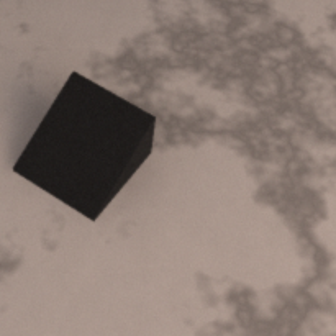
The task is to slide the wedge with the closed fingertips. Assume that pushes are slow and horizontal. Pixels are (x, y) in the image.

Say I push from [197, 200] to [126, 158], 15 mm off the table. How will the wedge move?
It slides along with almost no turn.
